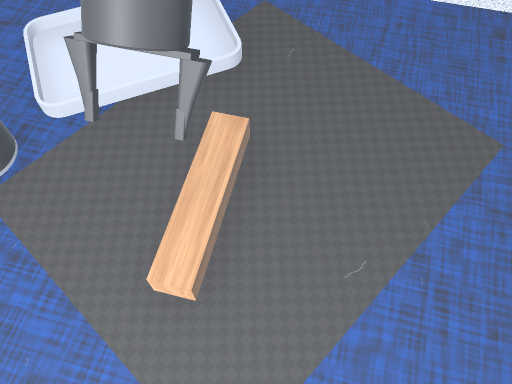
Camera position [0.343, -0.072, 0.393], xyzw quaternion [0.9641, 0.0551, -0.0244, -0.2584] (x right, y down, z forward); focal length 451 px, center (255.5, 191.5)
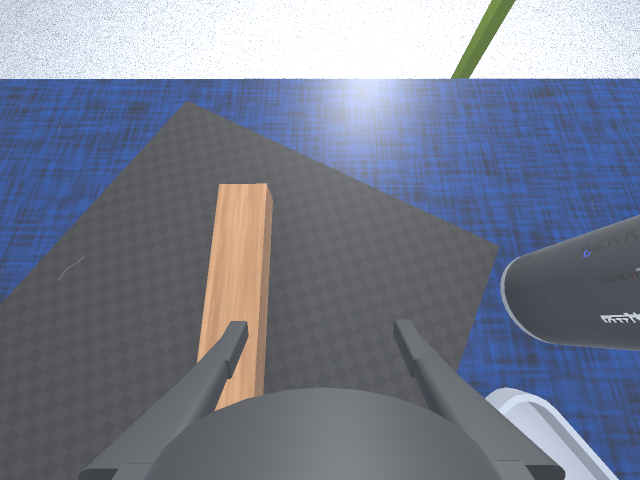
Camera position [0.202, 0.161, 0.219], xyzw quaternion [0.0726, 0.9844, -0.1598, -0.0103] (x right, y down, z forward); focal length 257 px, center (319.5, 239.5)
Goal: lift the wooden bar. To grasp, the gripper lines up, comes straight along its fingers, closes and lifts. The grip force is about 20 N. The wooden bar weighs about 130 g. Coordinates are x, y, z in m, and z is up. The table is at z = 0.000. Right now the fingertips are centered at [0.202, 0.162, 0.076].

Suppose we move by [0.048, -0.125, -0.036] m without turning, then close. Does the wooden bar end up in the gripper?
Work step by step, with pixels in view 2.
Open fingertips: [191, 174] and [286, 174]
Their height above the table: 0.040 m
Way in: clear.
Between the pads: nothing. They close 0.015 m to the side of it.
Answer: No.

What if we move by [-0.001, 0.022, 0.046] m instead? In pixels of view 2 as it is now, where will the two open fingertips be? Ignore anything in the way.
[216, 401] and [449, 399]

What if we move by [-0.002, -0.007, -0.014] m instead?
[256, 315] and [386, 314]
